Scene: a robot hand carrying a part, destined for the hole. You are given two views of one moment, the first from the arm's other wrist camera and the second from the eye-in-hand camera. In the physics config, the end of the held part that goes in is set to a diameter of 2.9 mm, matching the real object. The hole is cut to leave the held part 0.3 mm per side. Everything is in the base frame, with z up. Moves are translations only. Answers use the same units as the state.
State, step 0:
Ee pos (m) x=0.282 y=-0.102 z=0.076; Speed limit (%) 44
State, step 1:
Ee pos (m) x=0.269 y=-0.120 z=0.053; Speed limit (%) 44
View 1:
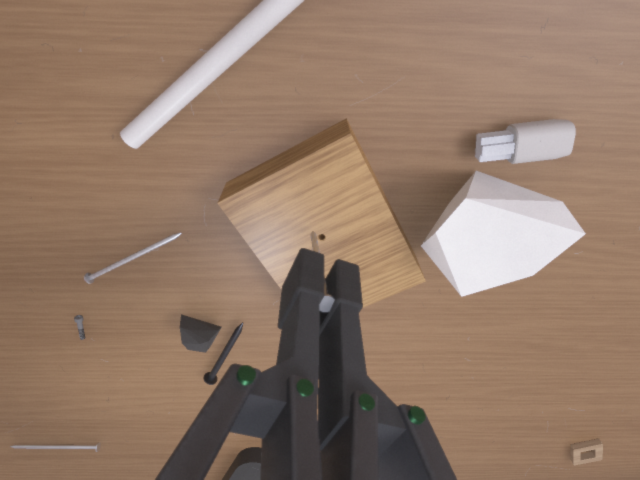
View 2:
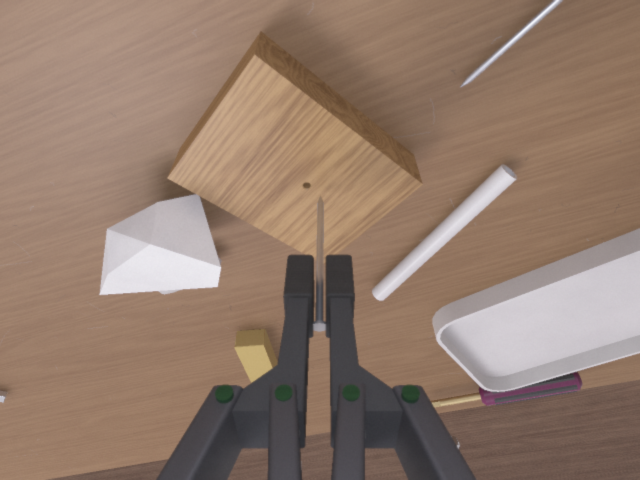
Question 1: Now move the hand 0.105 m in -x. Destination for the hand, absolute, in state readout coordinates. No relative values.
x=0.164 y=-0.120 z=0.053
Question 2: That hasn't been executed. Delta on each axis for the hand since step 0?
x=-0.013 y=-0.018 z=-0.023
